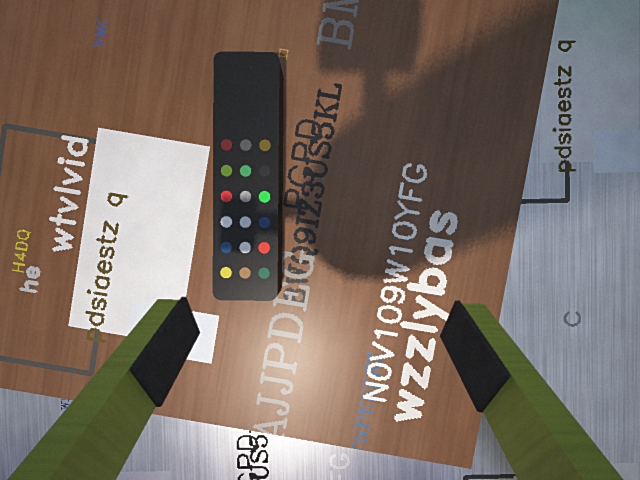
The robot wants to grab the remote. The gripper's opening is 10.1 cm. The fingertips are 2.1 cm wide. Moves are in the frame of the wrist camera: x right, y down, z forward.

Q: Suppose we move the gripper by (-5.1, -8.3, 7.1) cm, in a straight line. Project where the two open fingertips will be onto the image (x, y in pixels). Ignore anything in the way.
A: (176, 164) and (318, 166)

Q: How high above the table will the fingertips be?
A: -0.3 cm

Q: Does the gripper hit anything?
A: Yes.

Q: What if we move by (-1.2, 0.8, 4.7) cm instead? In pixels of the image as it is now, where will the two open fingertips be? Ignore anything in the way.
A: (217, 303) and (384, 306)

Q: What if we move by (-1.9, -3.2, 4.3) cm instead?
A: (201, 236) and (373, 238)

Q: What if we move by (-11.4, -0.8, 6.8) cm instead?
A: (83, 272) and (228, 274)
